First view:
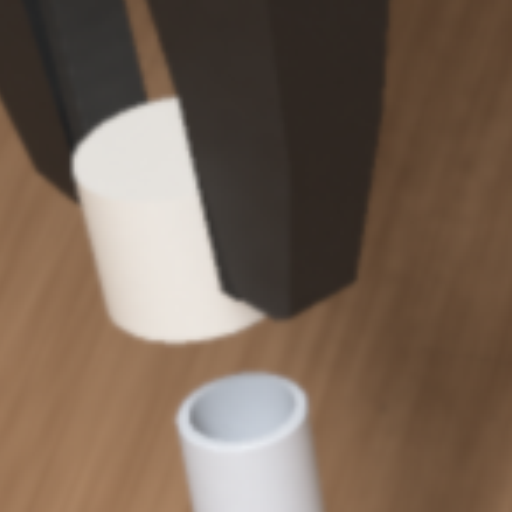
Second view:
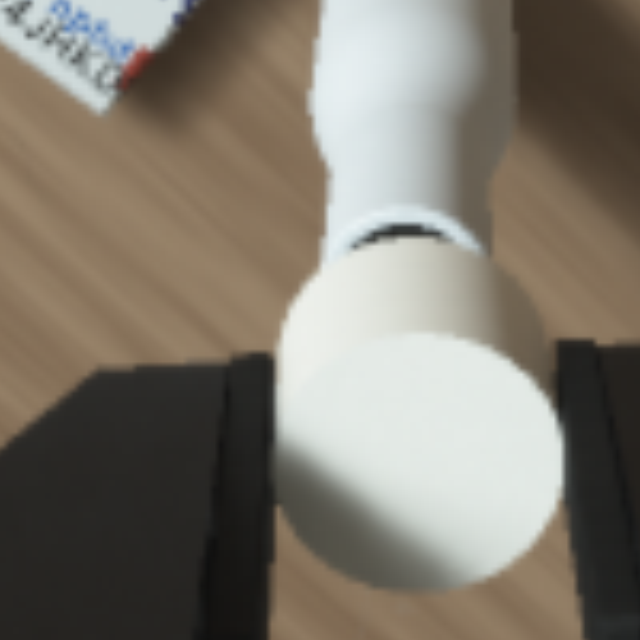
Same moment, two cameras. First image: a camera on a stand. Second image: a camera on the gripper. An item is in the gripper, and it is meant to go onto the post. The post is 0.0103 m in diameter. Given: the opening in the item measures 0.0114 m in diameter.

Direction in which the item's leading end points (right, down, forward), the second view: [-0.02, -0.44, 0.90]
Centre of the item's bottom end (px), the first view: x=203, y=289
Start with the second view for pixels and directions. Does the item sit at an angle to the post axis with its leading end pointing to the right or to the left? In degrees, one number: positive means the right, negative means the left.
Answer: -1.9
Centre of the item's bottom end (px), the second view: x=413, y=359
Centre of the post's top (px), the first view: x=242, y=409
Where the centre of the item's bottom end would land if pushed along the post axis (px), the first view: x=224, y=413
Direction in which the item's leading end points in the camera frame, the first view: [0.14, 0.83, 0.54]
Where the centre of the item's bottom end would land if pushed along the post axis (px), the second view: x=416, y=269
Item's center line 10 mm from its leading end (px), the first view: x=178, y=179
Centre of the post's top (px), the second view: x=406, y=288
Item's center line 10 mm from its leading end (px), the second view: x=417, y=441
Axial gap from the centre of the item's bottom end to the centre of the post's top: 11.7 mm
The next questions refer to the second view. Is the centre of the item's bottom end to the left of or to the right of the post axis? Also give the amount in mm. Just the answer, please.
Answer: Right, 0.6 mm
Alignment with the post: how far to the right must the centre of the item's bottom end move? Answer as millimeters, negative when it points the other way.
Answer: -0.6
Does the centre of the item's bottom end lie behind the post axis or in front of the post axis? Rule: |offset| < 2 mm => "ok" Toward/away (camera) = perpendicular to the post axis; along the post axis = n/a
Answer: ok
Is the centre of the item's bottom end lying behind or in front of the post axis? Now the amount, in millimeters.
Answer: In front, 1.2 mm
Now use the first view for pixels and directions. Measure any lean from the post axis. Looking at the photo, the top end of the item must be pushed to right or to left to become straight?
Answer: right
